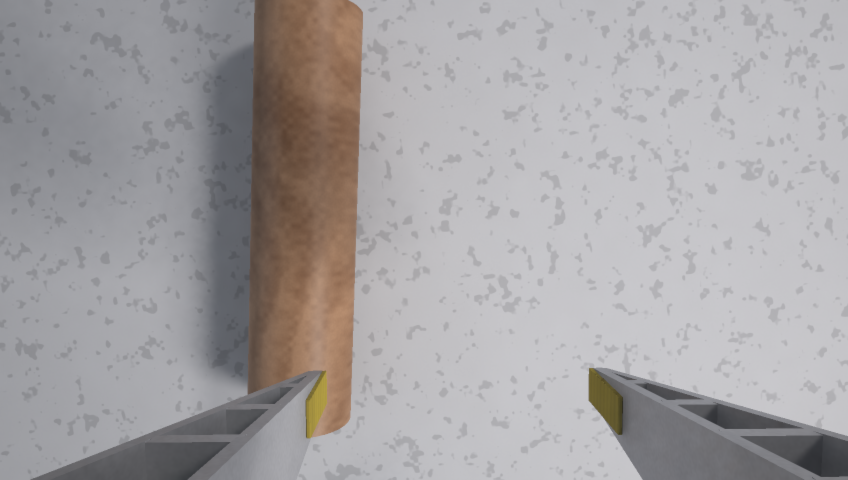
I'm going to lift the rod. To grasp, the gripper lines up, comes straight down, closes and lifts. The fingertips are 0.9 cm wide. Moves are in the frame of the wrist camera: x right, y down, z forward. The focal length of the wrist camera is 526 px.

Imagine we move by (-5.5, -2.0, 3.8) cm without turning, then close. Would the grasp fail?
Yes

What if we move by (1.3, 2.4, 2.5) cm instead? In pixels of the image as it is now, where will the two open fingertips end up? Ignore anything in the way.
(381, 439) and (603, 437)

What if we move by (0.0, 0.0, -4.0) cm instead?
(290, 442) and (650, 438)

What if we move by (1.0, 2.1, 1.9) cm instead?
(370, 438) and (600, 435)
